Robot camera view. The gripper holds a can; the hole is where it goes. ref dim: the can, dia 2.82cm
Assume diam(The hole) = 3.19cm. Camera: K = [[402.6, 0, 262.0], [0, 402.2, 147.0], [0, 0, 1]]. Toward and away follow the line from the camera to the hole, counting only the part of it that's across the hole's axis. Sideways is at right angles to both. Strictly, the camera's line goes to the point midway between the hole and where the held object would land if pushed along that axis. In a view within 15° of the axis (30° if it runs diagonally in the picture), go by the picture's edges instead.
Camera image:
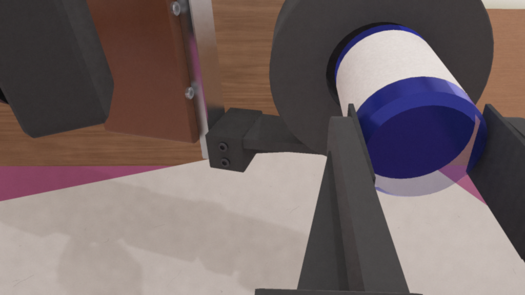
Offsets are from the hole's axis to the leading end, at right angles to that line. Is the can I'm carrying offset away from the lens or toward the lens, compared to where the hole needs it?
It's offset toward the lens.

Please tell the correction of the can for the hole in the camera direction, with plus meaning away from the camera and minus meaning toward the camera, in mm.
+3 mm

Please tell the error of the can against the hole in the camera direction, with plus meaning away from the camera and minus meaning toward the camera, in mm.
-3 mm

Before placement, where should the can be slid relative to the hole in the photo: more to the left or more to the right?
It should be slid more to the left.

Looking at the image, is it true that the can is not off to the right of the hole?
No

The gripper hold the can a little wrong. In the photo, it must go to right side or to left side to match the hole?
Left side

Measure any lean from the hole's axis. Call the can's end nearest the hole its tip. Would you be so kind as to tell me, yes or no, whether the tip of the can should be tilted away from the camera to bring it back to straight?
Yes

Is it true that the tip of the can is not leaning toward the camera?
No

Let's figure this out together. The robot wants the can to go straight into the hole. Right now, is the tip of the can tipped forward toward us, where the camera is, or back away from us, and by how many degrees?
Forward toward us, 4 degrees.
